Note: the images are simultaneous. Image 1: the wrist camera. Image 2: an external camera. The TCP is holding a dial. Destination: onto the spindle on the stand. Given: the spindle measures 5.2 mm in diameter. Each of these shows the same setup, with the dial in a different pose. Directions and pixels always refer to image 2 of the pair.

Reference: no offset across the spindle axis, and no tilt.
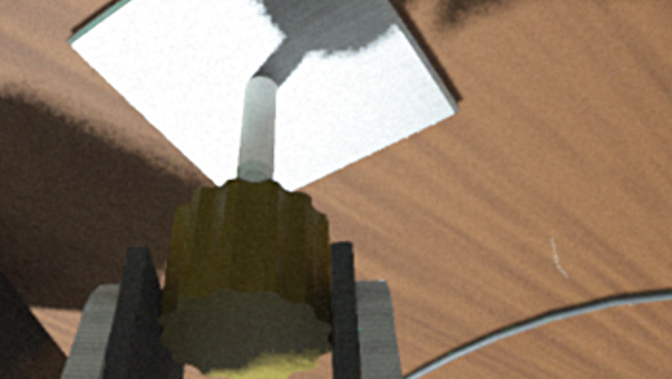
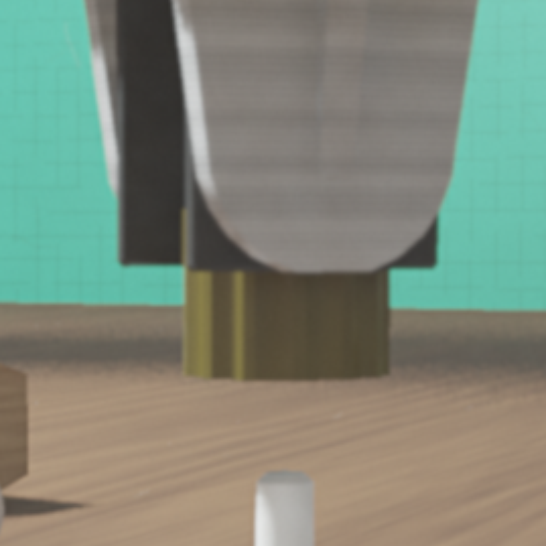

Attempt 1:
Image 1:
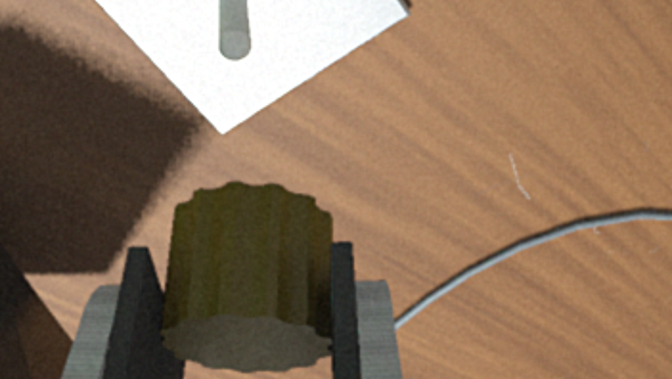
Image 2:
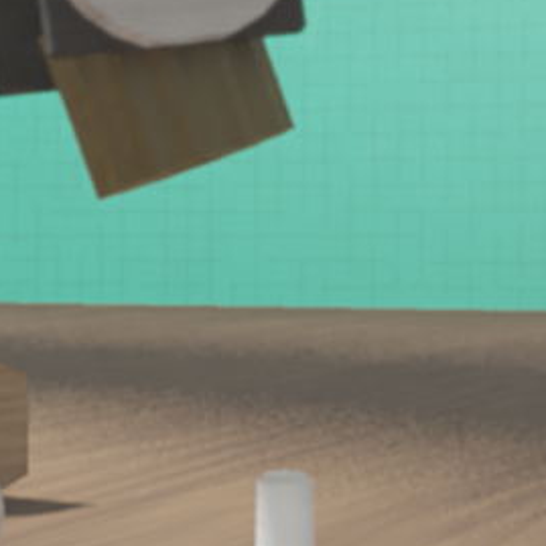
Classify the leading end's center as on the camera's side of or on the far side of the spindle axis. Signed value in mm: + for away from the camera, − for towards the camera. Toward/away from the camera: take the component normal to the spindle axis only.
-3
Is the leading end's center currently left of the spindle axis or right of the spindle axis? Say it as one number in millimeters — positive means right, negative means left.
-8
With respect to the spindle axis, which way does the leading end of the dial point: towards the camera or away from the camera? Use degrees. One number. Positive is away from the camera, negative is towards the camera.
-1
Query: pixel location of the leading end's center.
[196, 164]
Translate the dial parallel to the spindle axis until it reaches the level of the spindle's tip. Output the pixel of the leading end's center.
[196, 476]

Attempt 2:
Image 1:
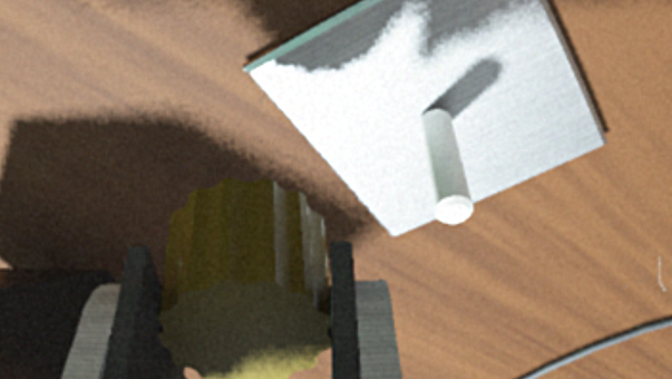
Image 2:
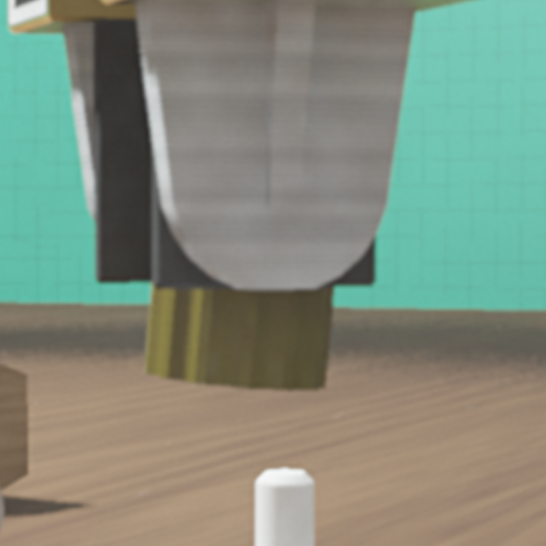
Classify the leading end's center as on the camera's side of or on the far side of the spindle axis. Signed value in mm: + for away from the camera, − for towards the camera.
+27
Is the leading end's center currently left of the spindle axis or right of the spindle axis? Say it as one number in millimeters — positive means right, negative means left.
-5
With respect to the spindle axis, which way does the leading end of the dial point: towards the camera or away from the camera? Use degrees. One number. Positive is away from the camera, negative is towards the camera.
+1
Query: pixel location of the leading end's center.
[234, 379]
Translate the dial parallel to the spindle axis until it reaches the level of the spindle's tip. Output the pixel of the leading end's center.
[234, 443]

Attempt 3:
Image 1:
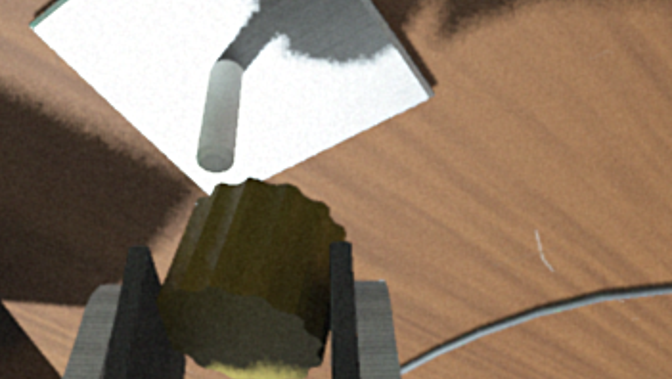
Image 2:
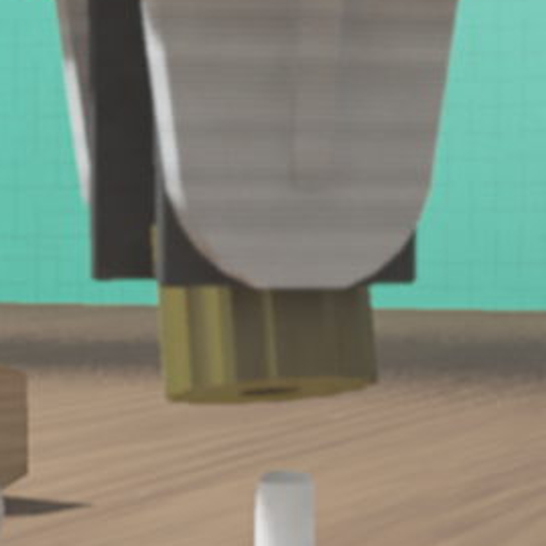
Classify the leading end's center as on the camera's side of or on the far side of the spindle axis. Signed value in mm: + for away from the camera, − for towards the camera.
-8
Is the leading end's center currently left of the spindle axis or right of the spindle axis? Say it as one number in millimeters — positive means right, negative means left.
-1
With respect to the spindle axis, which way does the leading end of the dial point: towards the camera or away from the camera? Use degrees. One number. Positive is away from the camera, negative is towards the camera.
-11
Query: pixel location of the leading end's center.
[270, 391]
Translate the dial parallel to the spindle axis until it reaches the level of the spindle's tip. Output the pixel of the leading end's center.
[270, 482]
